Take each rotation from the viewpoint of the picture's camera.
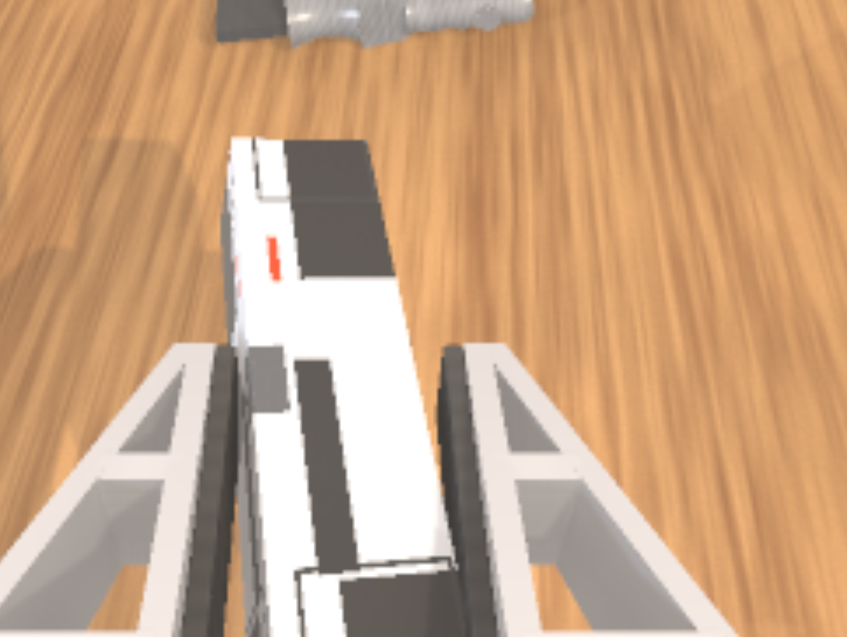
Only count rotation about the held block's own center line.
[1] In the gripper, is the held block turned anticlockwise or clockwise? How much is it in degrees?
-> 10.0 degrees clockwise
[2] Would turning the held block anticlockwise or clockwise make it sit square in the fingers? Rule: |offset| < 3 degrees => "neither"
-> anticlockwise
